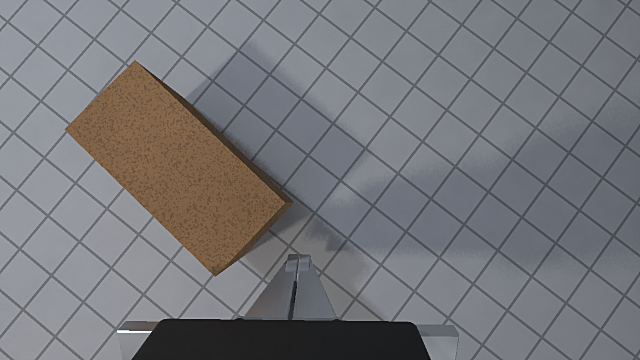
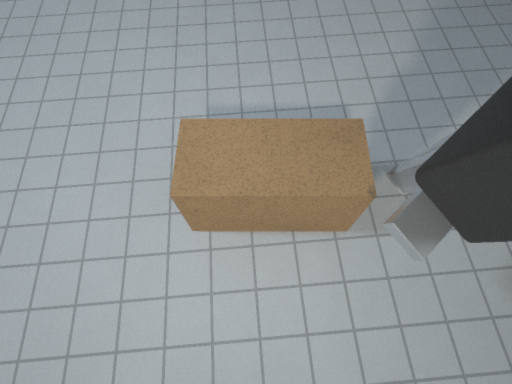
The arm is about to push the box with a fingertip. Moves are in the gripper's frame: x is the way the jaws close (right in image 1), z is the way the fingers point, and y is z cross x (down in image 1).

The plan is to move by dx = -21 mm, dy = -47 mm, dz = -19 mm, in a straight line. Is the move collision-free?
No.

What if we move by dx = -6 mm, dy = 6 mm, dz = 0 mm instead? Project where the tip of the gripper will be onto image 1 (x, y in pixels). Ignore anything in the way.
(288, 275)

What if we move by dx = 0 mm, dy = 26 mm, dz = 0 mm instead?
(299, 307)

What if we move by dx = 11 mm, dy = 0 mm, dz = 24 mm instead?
(318, 247)
